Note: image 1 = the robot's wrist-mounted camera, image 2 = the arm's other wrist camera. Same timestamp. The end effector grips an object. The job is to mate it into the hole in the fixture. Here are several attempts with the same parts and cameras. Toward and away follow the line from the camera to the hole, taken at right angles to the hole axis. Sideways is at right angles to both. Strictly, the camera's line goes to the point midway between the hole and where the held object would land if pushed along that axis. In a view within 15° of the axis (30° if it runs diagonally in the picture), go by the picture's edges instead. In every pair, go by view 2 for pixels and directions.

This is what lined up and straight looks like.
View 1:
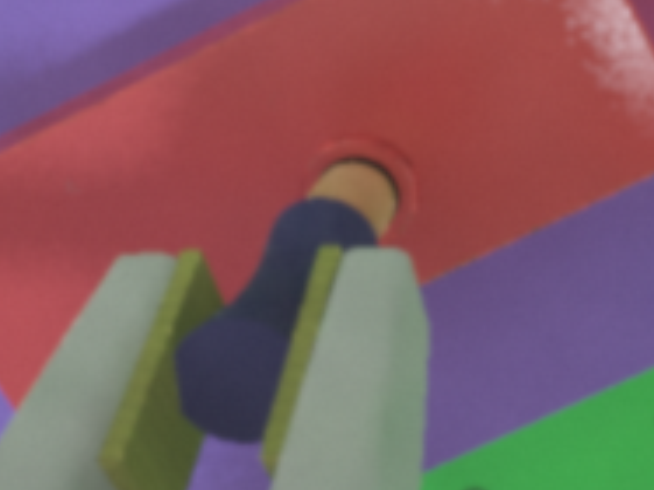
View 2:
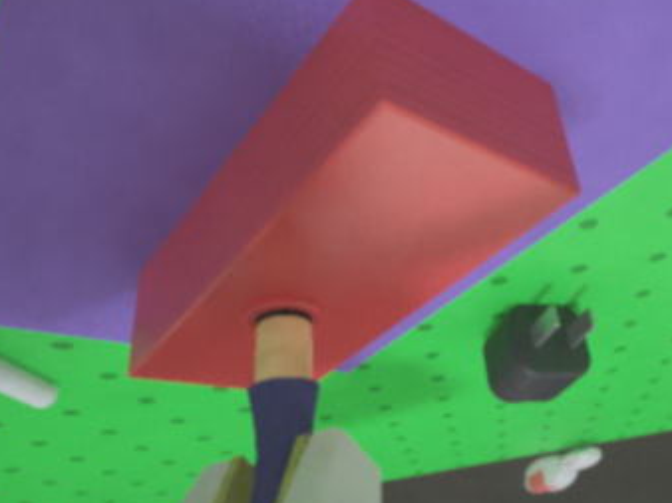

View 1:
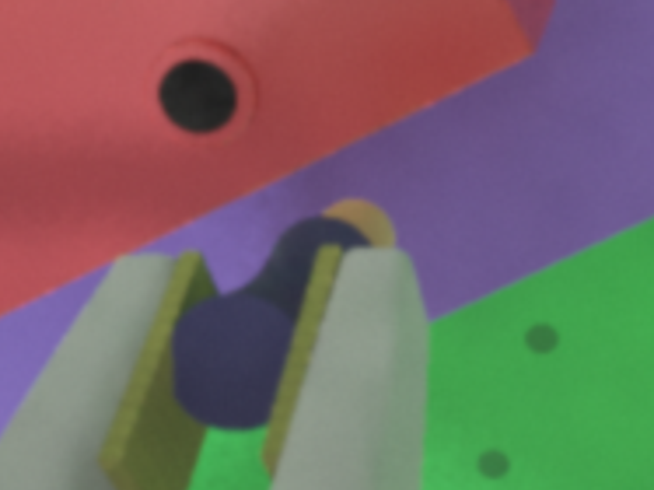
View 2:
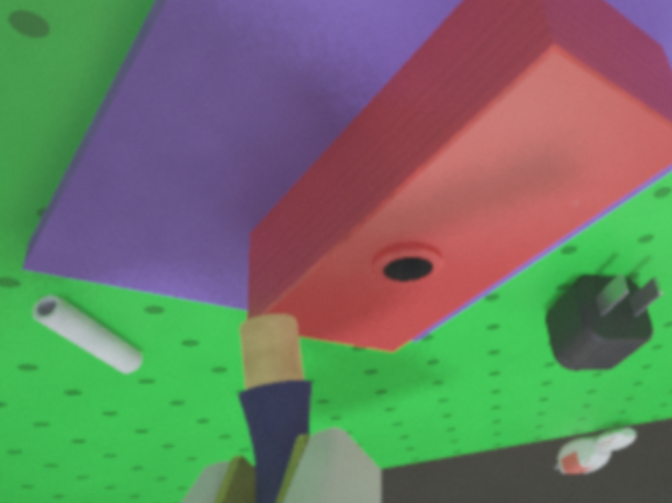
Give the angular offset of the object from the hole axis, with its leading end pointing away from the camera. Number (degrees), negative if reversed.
-9
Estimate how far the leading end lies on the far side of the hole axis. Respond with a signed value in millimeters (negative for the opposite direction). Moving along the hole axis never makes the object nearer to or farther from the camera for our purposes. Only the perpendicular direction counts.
-1
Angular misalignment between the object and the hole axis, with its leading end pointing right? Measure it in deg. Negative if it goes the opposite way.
-5

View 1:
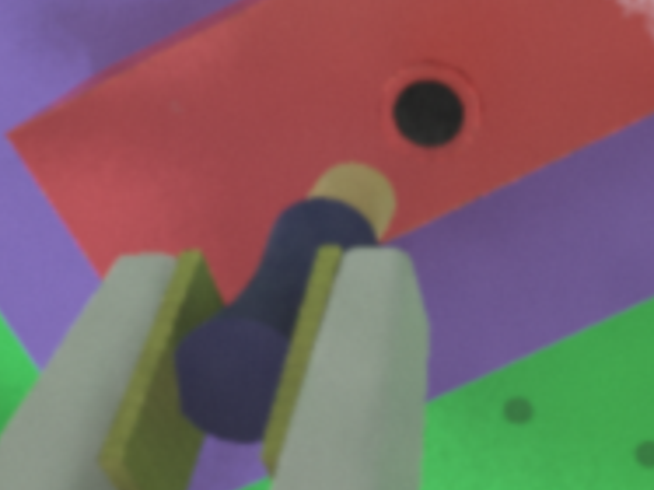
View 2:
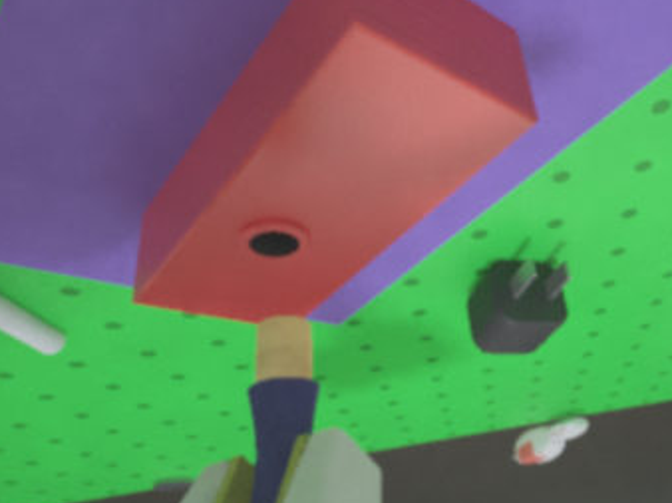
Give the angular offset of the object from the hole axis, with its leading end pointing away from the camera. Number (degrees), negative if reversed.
0
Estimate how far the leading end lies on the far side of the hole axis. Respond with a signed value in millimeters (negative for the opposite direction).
-5
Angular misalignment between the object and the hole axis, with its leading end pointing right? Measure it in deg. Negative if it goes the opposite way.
0

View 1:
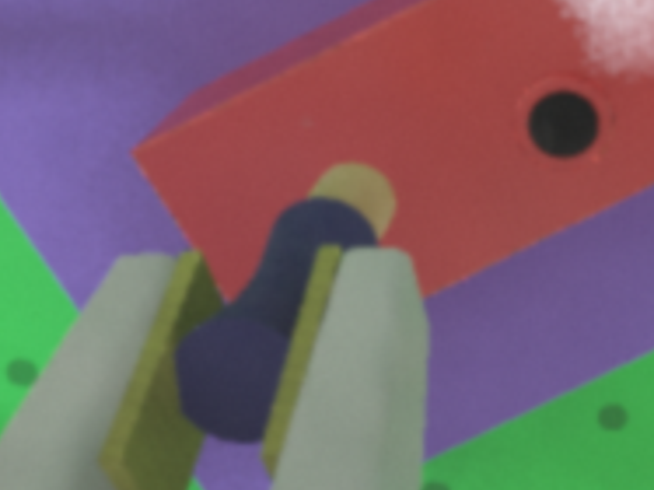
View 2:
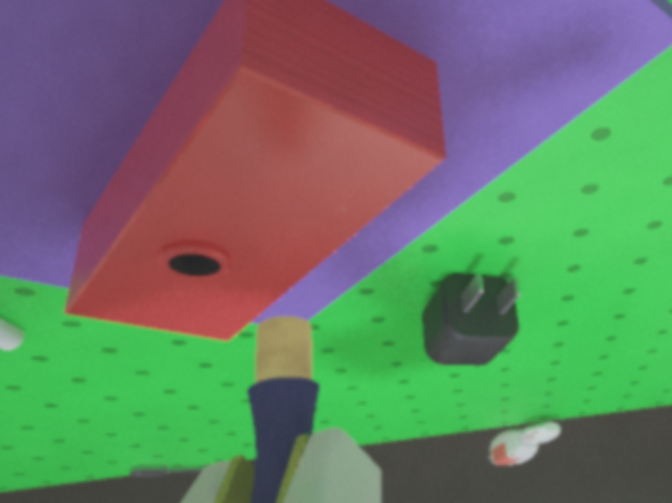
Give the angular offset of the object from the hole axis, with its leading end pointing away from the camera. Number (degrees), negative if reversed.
2
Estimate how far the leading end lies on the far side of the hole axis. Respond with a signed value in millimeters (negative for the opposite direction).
-16
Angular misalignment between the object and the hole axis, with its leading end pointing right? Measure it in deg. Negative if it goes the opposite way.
-2

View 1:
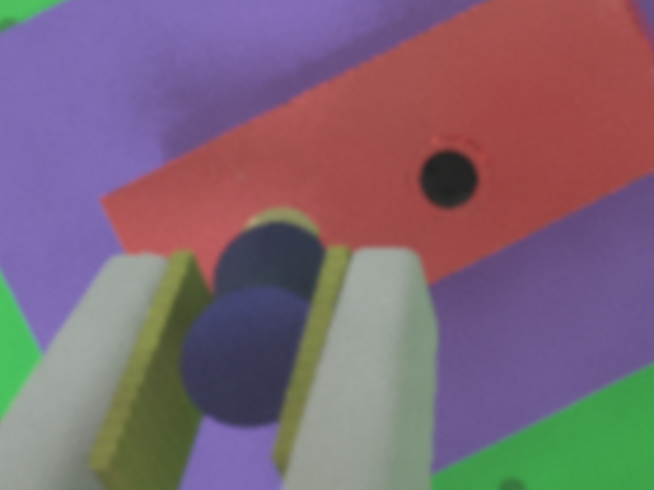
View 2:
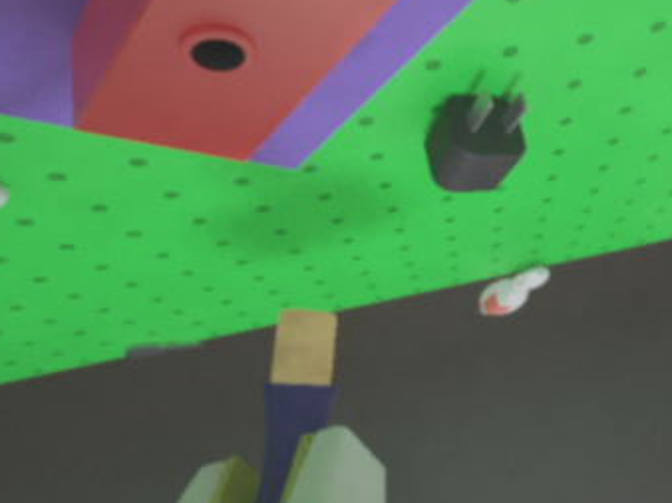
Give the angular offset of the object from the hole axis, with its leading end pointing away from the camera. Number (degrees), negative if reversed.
-10
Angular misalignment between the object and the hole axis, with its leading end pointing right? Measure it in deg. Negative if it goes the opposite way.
13
